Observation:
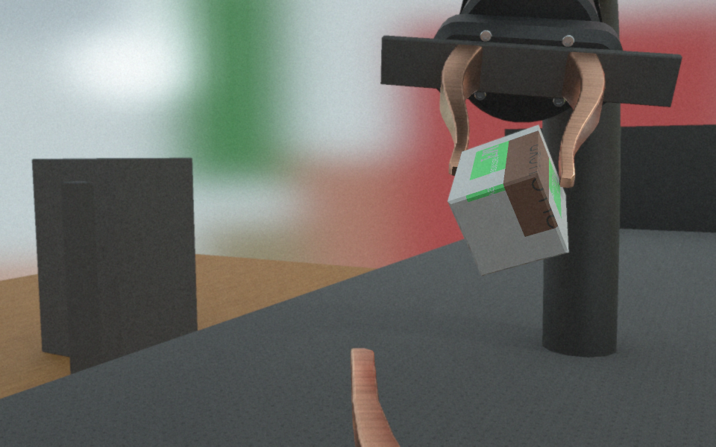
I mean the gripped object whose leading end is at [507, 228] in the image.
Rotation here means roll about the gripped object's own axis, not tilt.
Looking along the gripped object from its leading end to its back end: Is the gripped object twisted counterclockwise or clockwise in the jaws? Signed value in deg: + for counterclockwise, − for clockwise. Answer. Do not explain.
26.6
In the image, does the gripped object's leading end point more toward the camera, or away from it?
Toward
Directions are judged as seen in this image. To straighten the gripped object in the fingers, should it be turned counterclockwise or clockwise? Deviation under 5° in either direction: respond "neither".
Clockwise
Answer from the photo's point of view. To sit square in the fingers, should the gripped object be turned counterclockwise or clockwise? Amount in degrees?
26.6° clockwise
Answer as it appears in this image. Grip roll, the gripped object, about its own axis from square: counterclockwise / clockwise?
Counterclockwise
